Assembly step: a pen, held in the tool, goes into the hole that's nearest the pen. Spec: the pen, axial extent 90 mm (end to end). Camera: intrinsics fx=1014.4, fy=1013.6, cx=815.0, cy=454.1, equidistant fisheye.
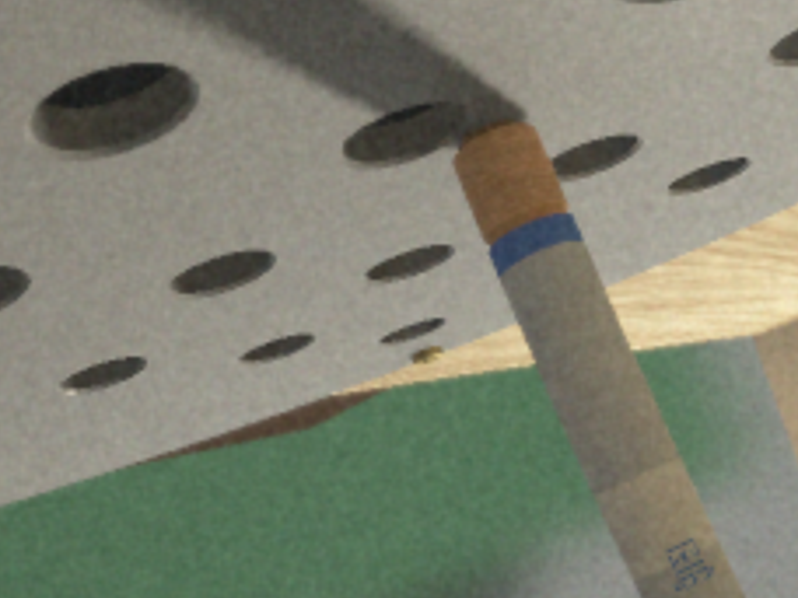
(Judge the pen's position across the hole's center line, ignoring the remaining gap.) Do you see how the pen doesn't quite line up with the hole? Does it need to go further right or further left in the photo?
It needs to go further left.
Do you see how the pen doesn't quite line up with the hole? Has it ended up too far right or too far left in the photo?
It's ended up too far right.
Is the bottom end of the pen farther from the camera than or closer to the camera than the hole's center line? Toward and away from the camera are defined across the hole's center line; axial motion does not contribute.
farther
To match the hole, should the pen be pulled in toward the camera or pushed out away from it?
Pulled in
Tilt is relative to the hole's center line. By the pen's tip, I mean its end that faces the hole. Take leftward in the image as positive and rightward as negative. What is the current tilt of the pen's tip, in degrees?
4.0°
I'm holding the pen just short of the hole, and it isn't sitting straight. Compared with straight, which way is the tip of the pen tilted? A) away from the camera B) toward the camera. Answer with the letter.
A
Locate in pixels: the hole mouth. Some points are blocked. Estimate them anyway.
(406, 137)
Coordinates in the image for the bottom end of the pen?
(490, 136)
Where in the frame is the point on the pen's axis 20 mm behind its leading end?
(585, 362)
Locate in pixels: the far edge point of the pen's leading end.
(492, 147)
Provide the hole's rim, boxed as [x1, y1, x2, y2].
[343, 105, 468, 167]
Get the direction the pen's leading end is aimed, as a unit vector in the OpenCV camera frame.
[-0.41, -0.91, -0.04]
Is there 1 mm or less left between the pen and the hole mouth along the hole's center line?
yes
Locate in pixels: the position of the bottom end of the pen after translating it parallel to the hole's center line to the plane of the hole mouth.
(489, 132)
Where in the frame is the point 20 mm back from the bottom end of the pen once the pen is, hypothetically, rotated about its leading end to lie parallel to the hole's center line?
(568, 370)
